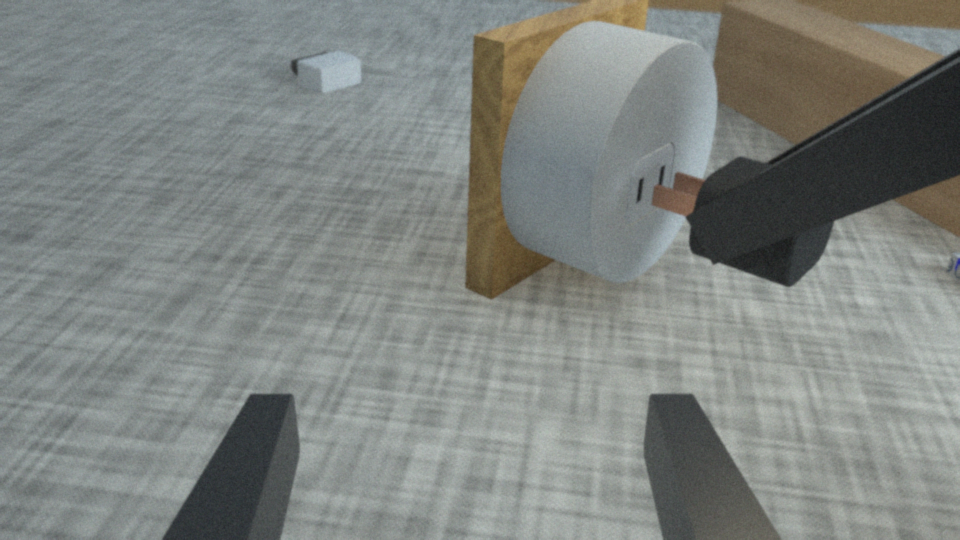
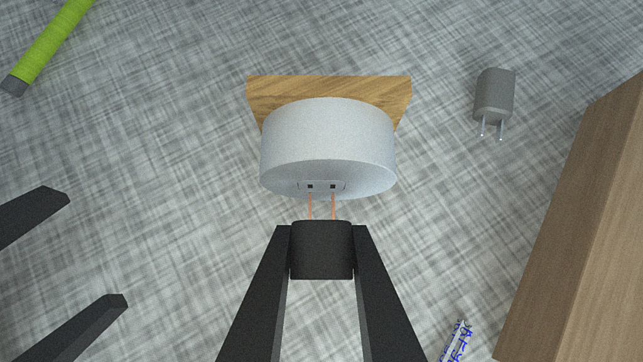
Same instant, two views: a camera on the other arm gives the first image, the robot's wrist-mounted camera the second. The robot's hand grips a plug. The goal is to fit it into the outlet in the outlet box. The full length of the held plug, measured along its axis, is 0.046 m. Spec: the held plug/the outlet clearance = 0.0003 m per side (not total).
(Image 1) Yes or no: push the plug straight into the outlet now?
Yes. It's lined up and straight, so slide it straight in.
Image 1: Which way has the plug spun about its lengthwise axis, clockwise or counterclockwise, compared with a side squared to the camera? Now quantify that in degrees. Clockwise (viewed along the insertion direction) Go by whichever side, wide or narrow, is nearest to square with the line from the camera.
25.4° counterclockwise
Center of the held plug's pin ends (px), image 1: (664, 187)
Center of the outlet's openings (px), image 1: (650, 183)
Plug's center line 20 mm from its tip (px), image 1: (726, 207)
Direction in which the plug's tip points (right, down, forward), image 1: [-0.77, -0.33, 0.54]
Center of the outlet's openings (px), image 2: (321, 186)
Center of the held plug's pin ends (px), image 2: (321, 193)
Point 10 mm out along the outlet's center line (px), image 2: (321, 203)
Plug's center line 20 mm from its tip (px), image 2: (321, 229)
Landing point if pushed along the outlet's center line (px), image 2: (321, 186)
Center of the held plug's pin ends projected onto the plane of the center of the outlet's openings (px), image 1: (650, 183)
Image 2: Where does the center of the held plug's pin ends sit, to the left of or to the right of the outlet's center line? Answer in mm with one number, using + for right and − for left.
0.0
